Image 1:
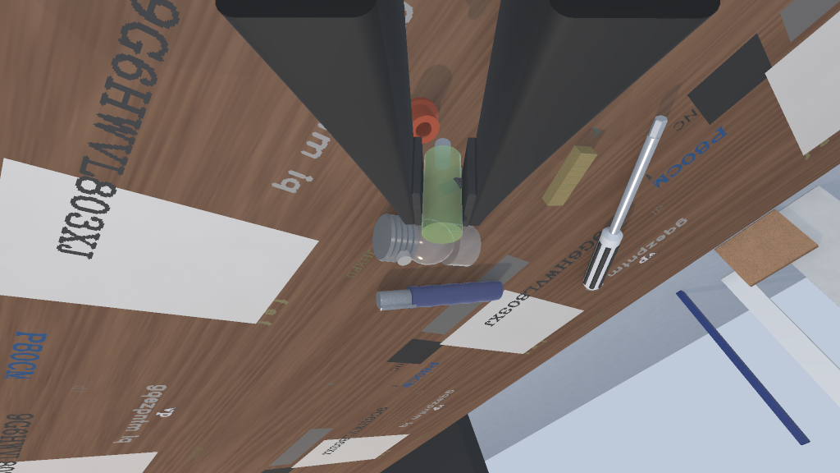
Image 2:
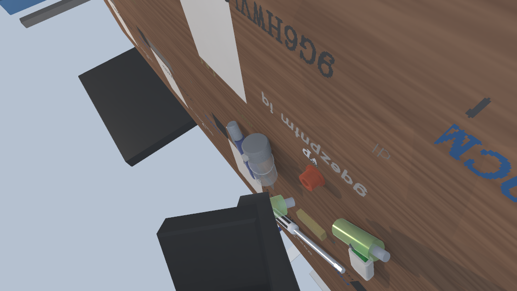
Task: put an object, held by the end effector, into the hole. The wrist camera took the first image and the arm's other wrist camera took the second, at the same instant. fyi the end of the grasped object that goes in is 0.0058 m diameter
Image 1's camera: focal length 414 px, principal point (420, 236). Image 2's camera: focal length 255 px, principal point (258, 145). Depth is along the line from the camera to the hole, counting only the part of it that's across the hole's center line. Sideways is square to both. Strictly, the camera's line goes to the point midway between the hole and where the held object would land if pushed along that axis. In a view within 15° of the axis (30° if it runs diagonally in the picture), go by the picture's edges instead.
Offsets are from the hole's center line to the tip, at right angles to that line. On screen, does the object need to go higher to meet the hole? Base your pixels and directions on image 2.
Yes
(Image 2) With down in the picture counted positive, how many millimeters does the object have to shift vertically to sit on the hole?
-4.1 mm
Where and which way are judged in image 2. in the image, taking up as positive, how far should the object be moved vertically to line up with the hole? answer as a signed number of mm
+4.1 mm
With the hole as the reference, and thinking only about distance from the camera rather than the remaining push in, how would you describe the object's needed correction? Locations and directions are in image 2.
Further from the camera
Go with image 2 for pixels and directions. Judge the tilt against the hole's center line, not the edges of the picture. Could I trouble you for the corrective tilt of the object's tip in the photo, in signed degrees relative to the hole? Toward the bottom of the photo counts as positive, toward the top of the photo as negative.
-20°
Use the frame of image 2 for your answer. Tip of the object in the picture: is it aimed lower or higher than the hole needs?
lower
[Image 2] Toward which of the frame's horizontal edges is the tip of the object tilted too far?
Toward the bottom edge
